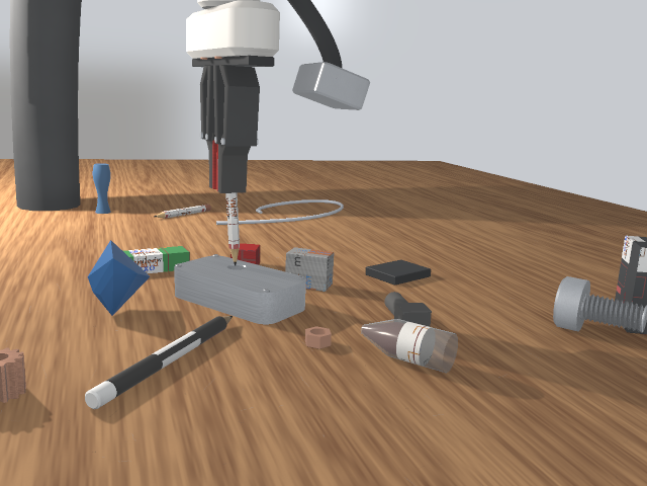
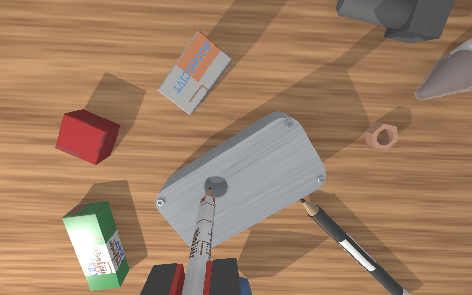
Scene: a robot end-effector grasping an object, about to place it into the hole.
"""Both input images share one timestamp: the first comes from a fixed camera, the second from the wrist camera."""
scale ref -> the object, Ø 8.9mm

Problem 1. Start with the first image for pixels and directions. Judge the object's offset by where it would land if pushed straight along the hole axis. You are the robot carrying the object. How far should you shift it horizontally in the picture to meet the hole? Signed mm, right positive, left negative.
+1.2 mm

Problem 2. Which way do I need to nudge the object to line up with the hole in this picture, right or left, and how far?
Right, 1.2 mm

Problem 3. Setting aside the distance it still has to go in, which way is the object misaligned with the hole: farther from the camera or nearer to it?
Farther

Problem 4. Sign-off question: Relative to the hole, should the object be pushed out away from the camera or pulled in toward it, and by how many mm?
In toward the camera, 3.2 mm

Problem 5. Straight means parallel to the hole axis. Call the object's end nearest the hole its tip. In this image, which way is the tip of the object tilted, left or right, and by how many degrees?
Right, 3.5 degrees

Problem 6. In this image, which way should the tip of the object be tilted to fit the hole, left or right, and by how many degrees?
Left, 3.5 degrees
